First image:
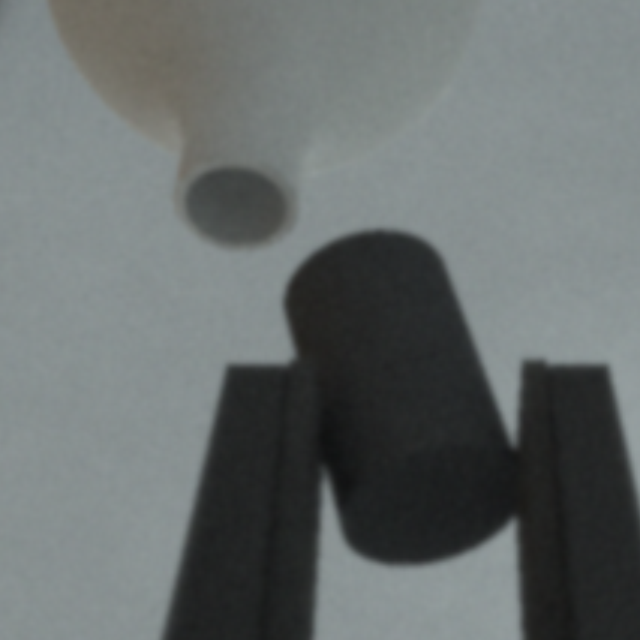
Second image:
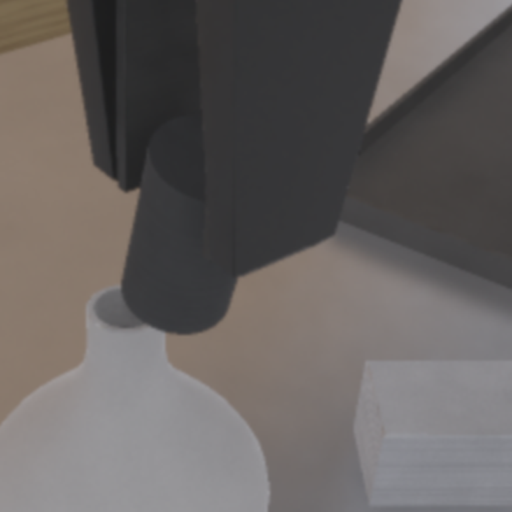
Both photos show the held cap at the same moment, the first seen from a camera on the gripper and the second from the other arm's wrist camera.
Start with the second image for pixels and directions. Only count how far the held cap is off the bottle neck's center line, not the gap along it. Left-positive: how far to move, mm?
8.2 mm

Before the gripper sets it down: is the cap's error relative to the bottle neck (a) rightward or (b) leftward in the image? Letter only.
a

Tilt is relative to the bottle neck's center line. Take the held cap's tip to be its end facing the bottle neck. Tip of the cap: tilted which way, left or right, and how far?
8° to the left

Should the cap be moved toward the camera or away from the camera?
away from the camera

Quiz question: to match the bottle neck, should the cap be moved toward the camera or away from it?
Away from it

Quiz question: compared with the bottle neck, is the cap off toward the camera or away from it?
Toward it

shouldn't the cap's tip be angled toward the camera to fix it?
yes
